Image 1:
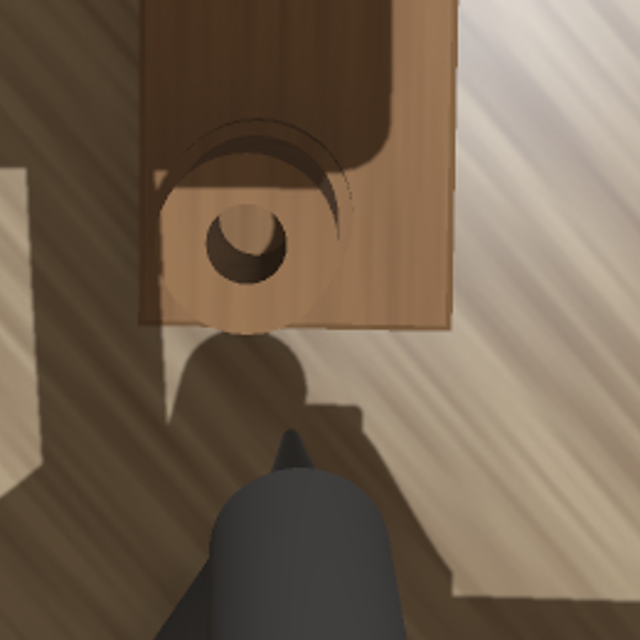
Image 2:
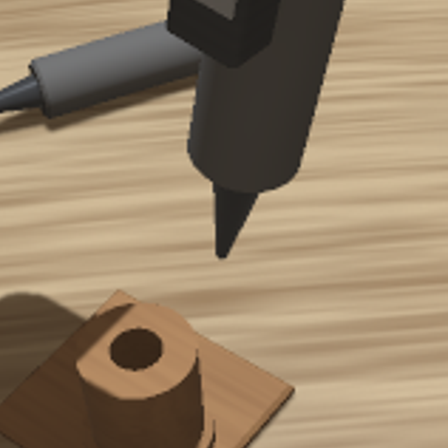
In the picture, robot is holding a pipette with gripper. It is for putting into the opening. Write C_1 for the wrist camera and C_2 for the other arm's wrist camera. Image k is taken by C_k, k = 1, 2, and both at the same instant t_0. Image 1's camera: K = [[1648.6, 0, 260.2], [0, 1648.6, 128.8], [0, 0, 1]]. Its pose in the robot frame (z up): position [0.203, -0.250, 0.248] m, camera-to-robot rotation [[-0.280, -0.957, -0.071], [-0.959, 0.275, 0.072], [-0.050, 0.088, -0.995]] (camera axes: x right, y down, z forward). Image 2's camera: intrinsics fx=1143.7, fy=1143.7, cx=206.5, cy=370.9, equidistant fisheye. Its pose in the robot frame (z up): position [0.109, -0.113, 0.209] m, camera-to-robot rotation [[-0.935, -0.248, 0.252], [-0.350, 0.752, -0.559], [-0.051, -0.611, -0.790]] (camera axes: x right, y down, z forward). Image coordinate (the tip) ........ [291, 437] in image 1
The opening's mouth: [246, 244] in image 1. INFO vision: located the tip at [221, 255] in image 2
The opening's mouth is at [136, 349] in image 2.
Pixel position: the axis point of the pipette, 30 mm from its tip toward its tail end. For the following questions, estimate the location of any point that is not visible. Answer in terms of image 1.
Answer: [301, 584]
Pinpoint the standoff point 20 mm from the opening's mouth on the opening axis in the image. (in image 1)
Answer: [236, 272]
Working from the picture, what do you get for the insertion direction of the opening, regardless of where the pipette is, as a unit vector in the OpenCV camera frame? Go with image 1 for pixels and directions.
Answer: [0.05, -0.09, 0.99]
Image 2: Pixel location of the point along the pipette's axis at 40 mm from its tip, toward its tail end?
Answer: [262, 68]
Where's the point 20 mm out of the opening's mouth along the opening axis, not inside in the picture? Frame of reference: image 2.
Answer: [124, 276]
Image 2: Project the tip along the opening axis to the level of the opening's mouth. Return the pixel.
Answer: [228, 365]
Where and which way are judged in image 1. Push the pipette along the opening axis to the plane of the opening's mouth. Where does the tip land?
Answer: [298, 373]
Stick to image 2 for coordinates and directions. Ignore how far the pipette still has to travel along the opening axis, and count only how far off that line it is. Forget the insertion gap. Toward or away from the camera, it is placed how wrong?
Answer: Too much toward the camera
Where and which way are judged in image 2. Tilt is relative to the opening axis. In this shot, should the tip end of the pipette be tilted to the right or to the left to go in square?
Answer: It should be tilted to the right.
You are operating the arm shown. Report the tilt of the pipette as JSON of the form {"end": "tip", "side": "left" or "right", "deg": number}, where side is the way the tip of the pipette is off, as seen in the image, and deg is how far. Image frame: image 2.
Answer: {"end": "tip", "side": "left", "deg": 10}
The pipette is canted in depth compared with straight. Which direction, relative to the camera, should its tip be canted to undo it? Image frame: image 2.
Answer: Toward the camera
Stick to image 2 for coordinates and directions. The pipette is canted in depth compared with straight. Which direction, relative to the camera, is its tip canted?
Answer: Away from the camera
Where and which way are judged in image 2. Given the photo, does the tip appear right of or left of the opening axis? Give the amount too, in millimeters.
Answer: right, 16 mm
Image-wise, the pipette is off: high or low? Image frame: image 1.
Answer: Low
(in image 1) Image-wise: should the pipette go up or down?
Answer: Up
